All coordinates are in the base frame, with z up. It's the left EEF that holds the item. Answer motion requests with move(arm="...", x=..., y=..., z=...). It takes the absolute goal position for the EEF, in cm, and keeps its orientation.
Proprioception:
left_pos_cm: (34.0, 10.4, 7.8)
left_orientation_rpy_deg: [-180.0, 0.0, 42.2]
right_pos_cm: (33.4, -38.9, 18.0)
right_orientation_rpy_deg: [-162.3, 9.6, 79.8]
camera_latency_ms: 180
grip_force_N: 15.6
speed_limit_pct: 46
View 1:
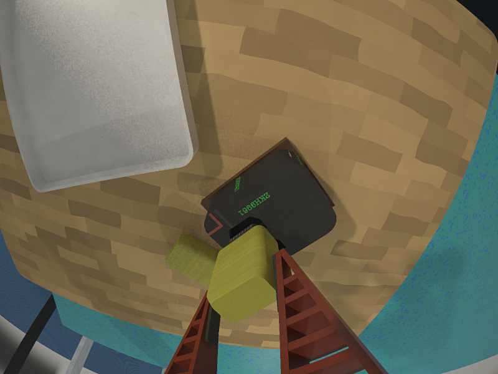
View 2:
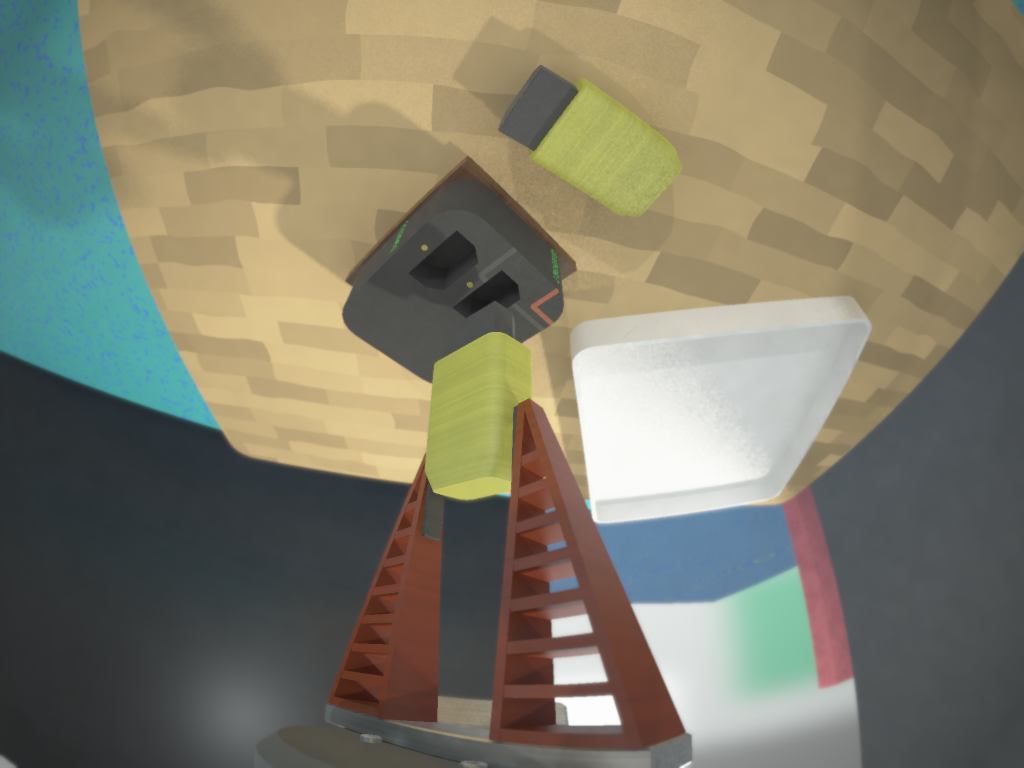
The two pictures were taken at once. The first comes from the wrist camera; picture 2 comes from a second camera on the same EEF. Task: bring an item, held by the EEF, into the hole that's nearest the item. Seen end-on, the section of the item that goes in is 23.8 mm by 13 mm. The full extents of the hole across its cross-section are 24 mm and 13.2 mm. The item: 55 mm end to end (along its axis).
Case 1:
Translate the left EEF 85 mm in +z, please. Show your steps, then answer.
Now at (34.0, 10.4, 7.8)
Move by (0.0, 0.0, 8.5)
x: 34.0 + 0.0 = 34.0
y: 10.4 + 0.0 = 10.4
z: 7.8 + 8.5 = 16.3
So: move(arm="left", x=34.0, y=10.4, z=16.3)

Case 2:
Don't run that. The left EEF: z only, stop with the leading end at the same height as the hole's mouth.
move(arm="left", x=34.0, y=10.4, z=6.7)
